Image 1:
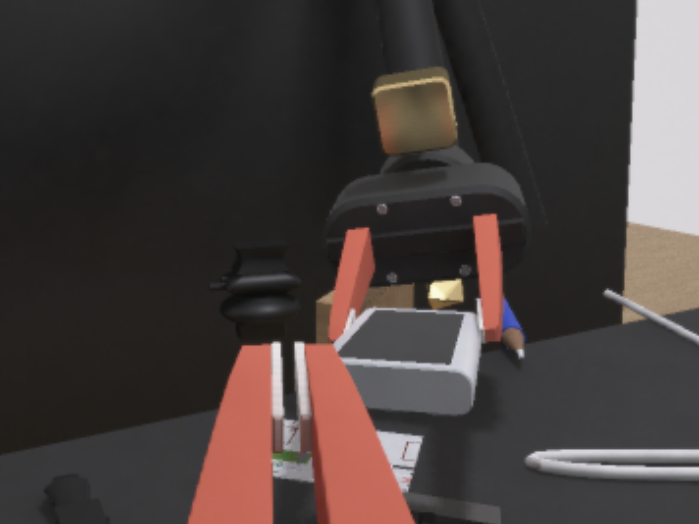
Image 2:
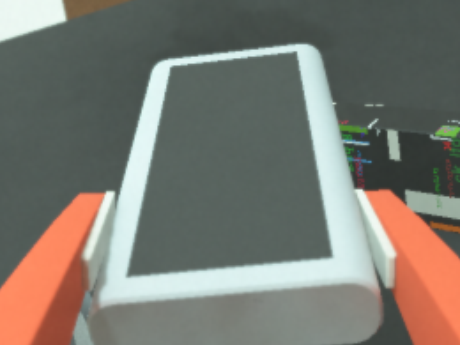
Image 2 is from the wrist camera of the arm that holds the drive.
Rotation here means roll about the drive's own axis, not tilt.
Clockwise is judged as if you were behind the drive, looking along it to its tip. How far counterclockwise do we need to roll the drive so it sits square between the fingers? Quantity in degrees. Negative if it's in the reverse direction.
-7
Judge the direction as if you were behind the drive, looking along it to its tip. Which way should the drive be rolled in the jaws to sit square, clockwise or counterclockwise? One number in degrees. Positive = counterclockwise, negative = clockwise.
-7
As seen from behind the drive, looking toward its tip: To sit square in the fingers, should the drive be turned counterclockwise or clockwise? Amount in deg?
Clockwise, 7°
